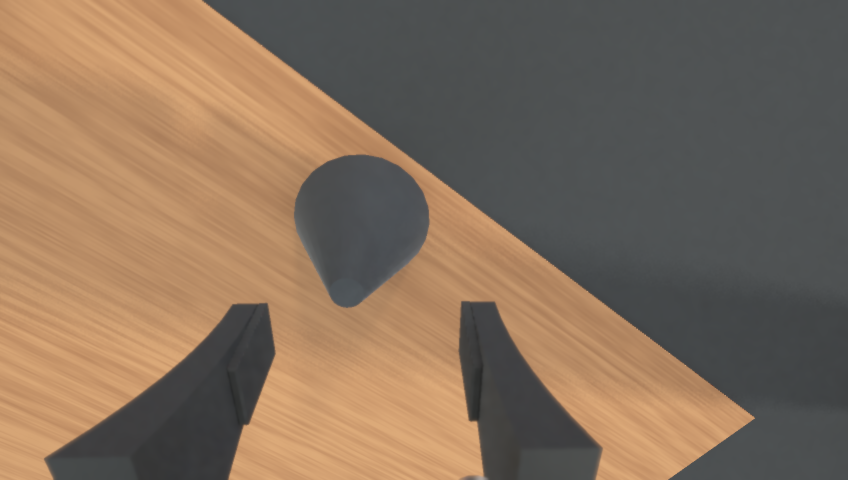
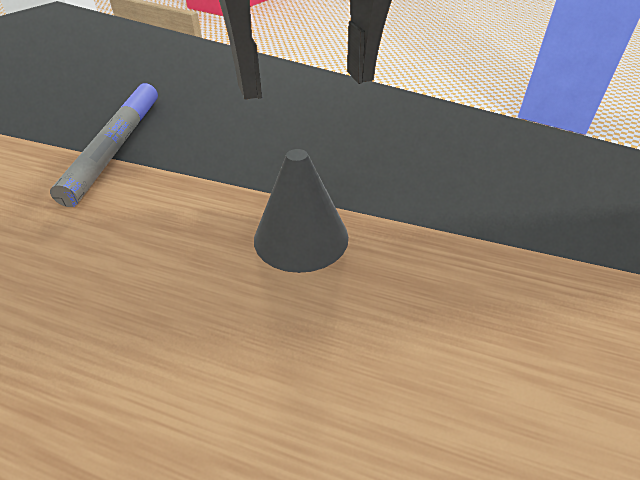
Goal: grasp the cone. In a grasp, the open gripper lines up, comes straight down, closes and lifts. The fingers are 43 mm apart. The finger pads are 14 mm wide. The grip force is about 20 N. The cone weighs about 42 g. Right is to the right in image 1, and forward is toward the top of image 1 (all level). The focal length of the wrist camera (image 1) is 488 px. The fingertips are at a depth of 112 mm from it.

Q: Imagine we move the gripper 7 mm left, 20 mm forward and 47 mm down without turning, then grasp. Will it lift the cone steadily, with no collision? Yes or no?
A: No

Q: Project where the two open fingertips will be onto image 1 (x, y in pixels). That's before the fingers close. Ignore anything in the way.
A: (279, 179) and (423, 179)
